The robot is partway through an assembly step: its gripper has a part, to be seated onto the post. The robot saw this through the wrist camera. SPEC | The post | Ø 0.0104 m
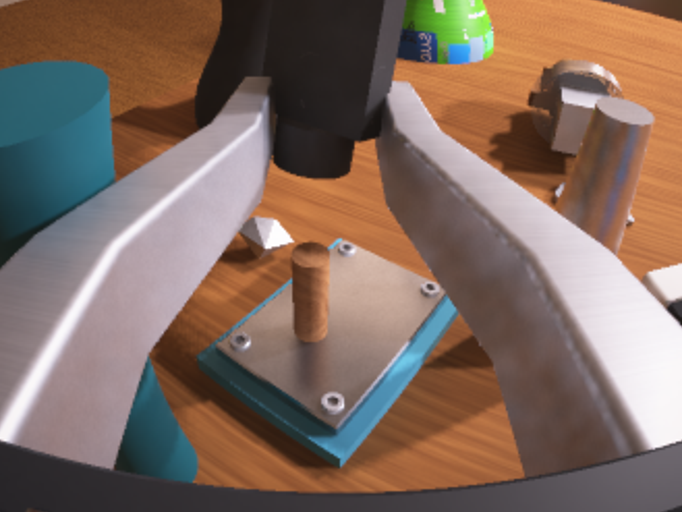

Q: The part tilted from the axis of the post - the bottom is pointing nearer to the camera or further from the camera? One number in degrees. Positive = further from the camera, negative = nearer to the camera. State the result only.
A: -13

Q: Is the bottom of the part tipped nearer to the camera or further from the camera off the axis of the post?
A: nearer

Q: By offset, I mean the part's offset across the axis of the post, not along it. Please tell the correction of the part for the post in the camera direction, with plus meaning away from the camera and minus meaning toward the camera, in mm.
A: +5 mm

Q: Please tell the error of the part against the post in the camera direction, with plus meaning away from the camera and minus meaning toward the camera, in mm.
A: -5 mm

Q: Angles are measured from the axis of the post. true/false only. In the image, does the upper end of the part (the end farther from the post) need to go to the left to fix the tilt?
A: true

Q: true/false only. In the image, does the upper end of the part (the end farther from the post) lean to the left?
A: false

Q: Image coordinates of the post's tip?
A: (310, 254)

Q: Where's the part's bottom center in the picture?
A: (311, 165)

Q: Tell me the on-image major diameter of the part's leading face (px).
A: 79 px

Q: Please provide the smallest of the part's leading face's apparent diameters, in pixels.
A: 26 px

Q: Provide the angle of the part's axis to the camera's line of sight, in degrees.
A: 71°

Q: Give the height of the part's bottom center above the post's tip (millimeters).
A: 32 mm

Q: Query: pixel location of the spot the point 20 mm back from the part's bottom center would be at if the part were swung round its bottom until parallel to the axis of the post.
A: (312, 82)

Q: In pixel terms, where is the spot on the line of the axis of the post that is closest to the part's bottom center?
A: (311, 153)

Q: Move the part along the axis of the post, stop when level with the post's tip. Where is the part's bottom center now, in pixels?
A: (310, 267)
